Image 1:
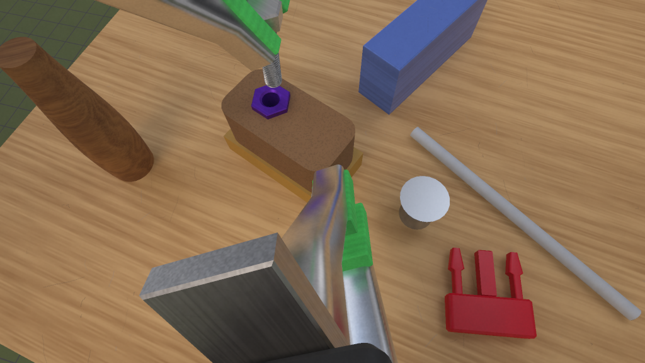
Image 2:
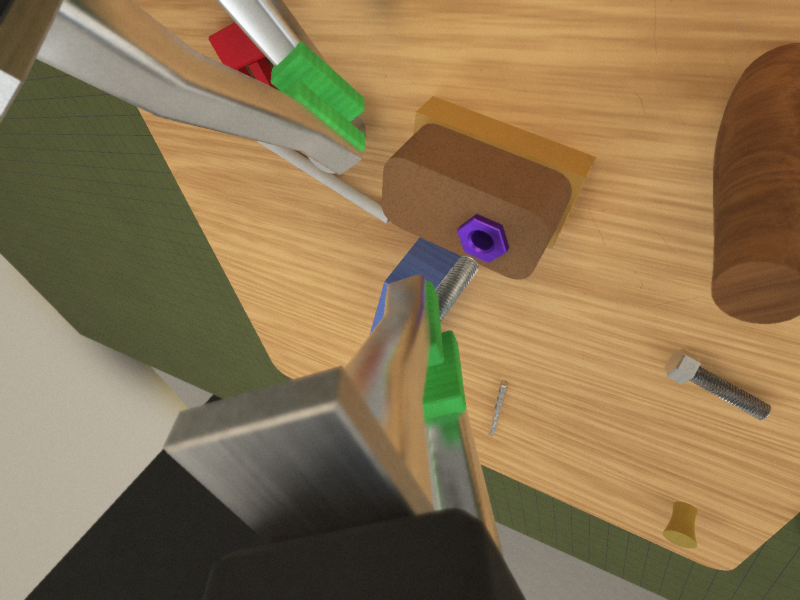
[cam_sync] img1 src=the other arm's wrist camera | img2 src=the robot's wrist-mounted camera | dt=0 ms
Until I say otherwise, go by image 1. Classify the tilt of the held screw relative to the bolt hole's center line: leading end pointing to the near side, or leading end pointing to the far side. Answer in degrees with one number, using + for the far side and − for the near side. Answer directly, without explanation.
1
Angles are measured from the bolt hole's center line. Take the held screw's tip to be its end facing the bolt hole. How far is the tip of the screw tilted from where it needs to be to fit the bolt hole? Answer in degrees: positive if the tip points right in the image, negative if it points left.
-3°
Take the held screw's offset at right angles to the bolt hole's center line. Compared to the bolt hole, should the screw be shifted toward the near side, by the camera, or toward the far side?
Toward the near side, 3 mm.
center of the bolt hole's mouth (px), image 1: [270, 98]
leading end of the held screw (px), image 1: [273, 81]
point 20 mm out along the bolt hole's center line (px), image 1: [263, 69]
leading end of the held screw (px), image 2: [468, 263]
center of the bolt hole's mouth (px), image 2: [480, 241]
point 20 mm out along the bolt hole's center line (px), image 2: [456, 277]
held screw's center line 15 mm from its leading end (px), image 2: [448, 291]
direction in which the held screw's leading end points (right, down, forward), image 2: [0.54, -0.66, 0.53]
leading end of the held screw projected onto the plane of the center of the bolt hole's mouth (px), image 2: [478, 249]
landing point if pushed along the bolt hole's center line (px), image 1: [275, 92]
